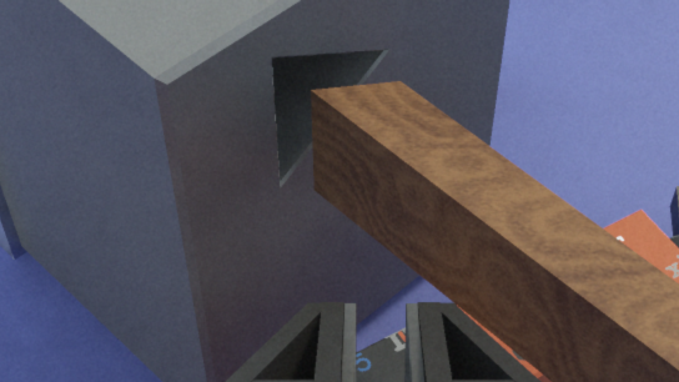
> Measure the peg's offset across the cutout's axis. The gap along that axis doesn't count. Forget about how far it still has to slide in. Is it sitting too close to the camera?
Yes
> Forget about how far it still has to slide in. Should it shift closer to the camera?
No
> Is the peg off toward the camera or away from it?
toward
